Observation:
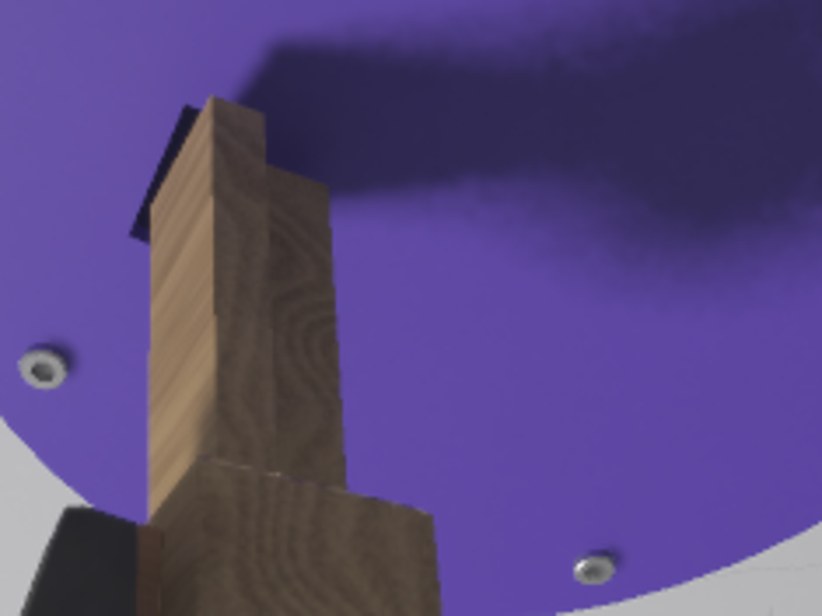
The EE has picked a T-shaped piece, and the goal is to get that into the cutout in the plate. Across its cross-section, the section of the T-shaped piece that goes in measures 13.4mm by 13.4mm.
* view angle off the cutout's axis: 29 deg
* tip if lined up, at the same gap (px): [225, 220]

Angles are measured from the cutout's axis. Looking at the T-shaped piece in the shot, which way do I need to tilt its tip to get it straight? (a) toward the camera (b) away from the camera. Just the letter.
b
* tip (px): [250, 177]
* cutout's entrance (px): [225, 202]
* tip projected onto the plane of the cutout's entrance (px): [250, 159]
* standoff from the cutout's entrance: 3 mm

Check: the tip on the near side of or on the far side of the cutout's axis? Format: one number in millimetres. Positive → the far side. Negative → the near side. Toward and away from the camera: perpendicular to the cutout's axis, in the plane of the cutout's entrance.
-4

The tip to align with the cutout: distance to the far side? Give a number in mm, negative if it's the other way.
4
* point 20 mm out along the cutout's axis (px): [224, 331]
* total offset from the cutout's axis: 5 mm
